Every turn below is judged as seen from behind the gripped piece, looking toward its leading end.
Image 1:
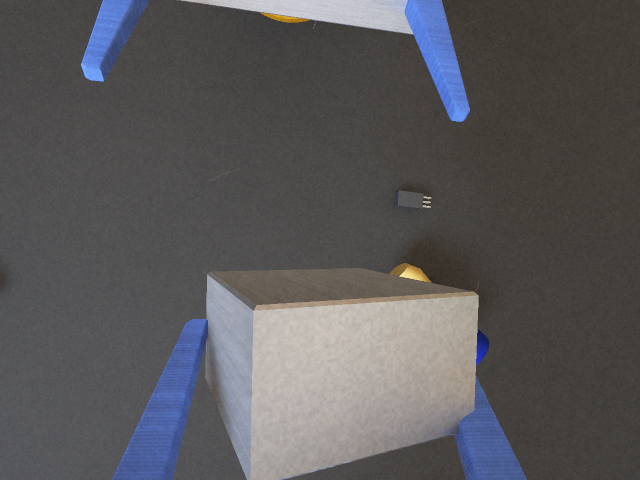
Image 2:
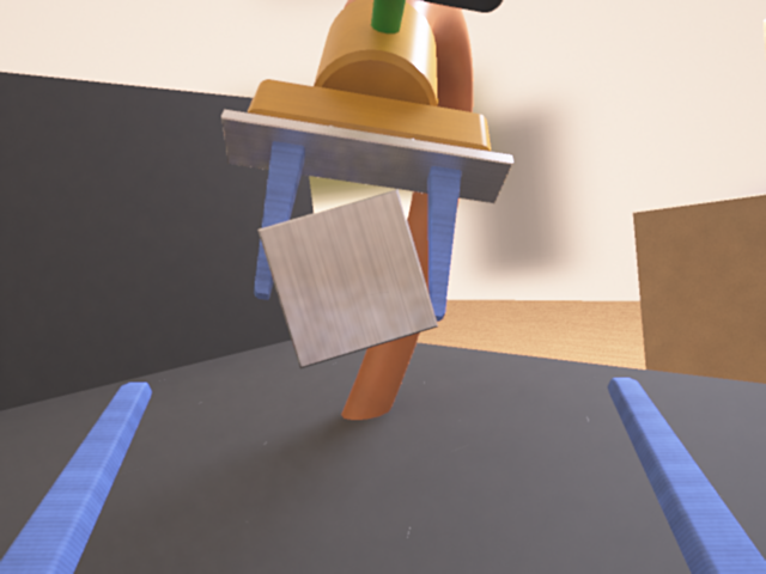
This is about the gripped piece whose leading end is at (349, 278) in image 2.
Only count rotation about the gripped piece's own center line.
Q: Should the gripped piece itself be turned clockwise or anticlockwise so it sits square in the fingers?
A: anticlockwise
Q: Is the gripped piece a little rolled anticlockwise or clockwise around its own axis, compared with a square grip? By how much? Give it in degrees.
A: clockwise, 24.2°
